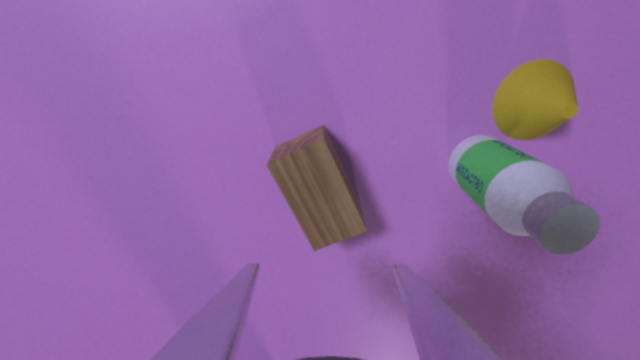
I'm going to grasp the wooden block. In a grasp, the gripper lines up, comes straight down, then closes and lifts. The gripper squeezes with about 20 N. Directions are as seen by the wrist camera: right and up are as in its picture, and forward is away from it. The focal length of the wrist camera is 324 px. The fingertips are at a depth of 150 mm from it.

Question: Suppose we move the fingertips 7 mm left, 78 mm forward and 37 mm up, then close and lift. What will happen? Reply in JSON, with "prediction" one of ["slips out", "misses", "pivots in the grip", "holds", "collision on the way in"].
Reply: {"prediction": "holds"}

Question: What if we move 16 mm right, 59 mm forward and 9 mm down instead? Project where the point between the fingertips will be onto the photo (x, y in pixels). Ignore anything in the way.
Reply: (350, 256)

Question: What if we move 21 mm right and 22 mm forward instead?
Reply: (365, 256)

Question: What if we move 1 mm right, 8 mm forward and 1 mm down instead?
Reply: (327, 264)

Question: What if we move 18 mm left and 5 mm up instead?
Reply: (288, 255)
